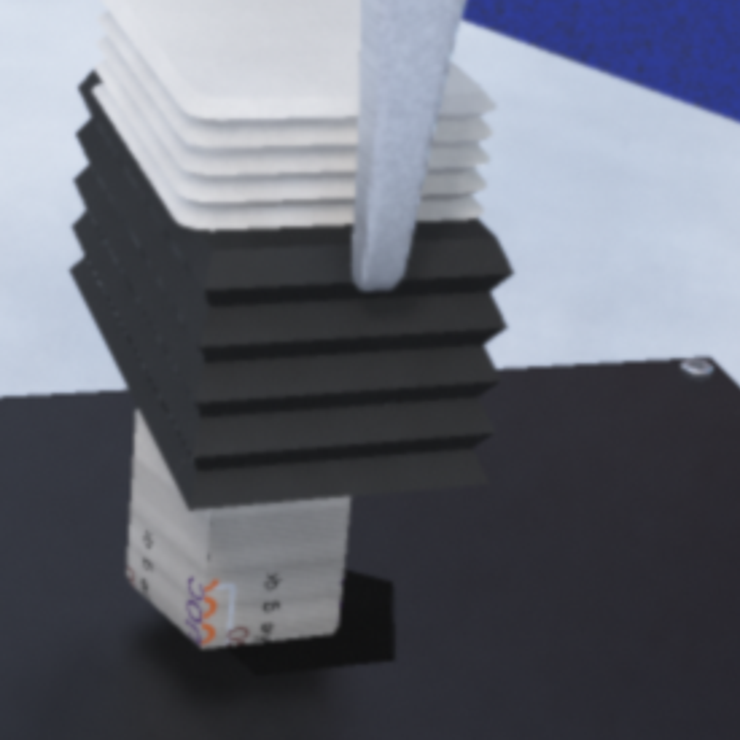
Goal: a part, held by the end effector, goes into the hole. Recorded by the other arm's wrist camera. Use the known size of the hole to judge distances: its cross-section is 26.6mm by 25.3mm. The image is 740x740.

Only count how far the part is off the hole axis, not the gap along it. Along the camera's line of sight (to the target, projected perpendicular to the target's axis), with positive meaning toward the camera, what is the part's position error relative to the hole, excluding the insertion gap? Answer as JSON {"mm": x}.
{"mm": 2}
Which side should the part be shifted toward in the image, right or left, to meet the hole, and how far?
Right, 6 mm
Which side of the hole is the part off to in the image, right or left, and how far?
Left, 6 mm
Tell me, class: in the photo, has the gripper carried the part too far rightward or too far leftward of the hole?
It has carried it too far leftward.
